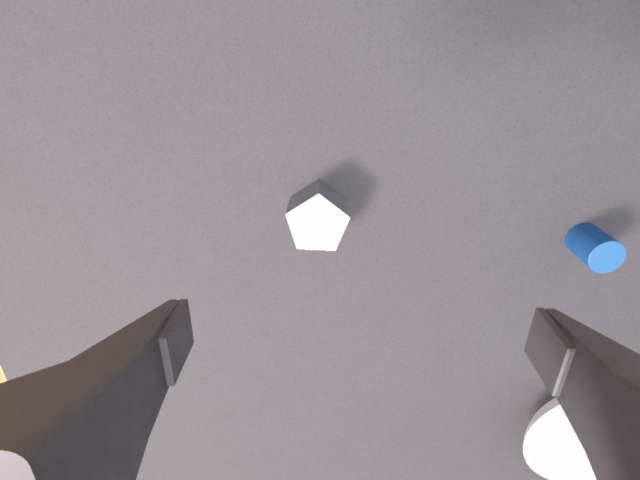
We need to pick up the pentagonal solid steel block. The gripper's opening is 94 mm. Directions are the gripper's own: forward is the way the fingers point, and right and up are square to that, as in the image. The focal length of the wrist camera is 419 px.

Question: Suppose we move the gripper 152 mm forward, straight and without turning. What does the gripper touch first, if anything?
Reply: Nothing
